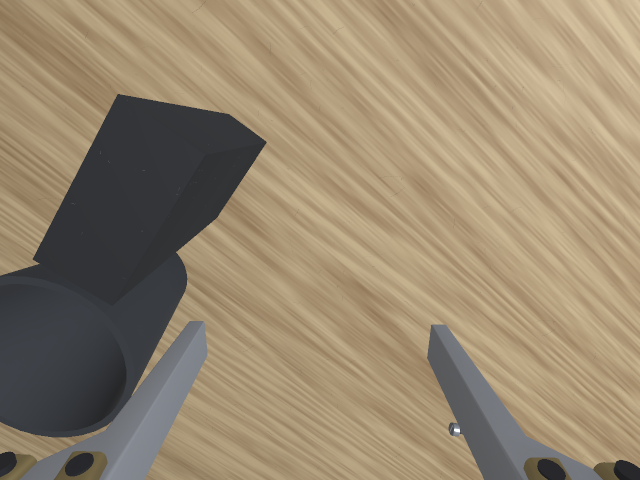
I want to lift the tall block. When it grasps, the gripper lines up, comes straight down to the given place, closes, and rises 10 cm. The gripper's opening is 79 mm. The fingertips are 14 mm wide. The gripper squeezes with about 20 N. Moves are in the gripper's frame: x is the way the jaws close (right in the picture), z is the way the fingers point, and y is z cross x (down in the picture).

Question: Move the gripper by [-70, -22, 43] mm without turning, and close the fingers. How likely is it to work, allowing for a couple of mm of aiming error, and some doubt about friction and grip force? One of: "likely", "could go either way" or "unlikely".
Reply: could go either way

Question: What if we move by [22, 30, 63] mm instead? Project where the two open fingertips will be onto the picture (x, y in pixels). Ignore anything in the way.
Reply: [286, 320] and [429, 322]

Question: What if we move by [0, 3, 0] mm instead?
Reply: [206, 346] and [428, 349]

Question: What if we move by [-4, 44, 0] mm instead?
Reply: [205, 436] and [407, 439]

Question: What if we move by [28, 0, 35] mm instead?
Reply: [292, 295] and [468, 298]

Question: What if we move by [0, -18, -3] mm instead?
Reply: [198, 297] and [437, 300]

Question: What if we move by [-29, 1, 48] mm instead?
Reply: [177, 283] and [340, 285]

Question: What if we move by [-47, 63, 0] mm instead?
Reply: [102, 471] and [296, 473]

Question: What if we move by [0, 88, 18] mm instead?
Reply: [233, 476] and [397, 478]
